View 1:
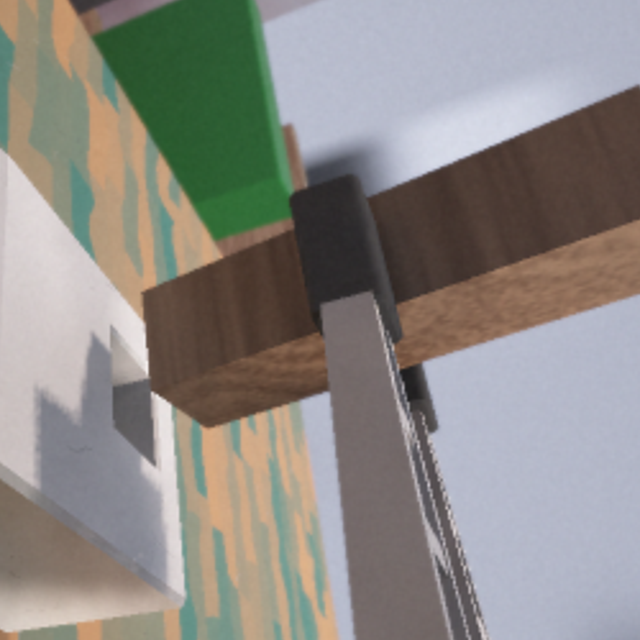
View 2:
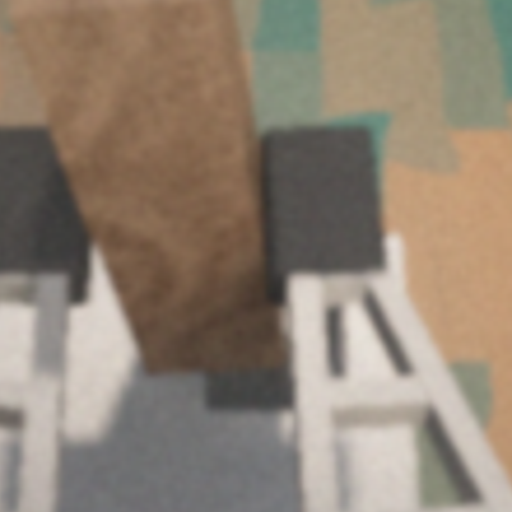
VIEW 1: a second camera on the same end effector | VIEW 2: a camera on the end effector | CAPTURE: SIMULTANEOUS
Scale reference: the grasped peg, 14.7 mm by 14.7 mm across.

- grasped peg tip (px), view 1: (174, 361)
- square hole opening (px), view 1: (136, 399)
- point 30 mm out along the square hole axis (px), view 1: (348, 346)
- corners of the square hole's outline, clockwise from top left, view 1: (111, 327), (153, 376), (159, 468), (115, 425)
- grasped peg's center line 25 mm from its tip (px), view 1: (356, 295)
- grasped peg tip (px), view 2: (215, 312)
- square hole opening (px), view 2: (275, 350)
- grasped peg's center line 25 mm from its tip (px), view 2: (179, 186)
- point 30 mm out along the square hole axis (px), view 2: (292, 210)
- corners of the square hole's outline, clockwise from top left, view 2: (208, 291), (341, 293), (345, 410), (203, 408)
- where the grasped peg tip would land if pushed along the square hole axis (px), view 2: (213, 348)
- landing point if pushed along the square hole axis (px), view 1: (115, 376)

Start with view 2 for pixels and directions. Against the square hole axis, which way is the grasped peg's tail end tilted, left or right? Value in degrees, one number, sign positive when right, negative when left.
-8.8

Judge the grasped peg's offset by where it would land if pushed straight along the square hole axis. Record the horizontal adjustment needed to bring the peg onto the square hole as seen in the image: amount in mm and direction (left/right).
6.9 mm right

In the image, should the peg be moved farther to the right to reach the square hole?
Yes

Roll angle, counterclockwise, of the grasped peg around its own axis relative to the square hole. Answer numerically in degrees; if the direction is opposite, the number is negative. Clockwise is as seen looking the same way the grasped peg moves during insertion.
2.7
